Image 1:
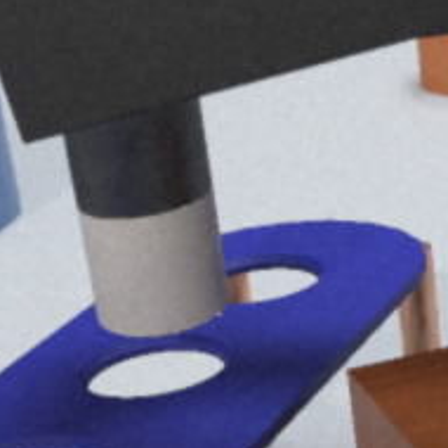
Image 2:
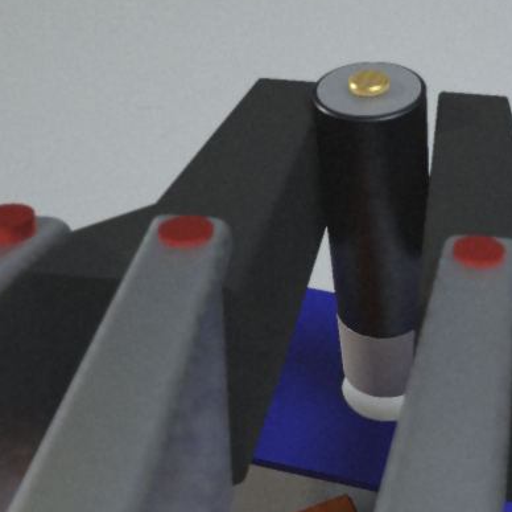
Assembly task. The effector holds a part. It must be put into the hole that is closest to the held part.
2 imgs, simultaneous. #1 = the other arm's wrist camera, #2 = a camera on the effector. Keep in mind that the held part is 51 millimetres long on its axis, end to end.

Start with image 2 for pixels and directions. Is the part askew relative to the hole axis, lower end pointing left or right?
right

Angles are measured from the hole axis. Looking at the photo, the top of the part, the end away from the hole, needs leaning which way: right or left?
right

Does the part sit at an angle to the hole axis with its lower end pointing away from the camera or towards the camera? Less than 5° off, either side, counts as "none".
none

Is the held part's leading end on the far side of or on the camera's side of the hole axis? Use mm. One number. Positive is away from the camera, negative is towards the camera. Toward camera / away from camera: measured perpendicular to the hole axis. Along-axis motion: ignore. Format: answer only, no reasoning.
-2.2

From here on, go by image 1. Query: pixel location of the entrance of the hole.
[154, 363]

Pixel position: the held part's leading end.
[164, 309]

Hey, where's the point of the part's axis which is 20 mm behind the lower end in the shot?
[133, 130]

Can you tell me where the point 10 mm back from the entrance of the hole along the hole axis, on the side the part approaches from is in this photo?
[139, 277]

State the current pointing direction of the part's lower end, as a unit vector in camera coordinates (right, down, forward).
[0.16, 0.87, 0.46]

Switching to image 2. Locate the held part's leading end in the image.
[388, 363]

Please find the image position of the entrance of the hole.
[389, 380]

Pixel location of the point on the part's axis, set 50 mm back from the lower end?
[369, 87]

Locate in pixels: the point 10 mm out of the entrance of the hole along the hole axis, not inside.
[390, 336]

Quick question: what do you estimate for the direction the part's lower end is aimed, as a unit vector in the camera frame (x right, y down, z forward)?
[-0.01, 0.80, 0.60]

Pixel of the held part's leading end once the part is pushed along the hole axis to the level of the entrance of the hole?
[388, 390]

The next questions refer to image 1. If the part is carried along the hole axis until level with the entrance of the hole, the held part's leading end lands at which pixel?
[173, 363]

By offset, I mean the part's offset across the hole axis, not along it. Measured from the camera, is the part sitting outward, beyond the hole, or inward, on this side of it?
Inward

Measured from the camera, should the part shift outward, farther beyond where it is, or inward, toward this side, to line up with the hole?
Outward
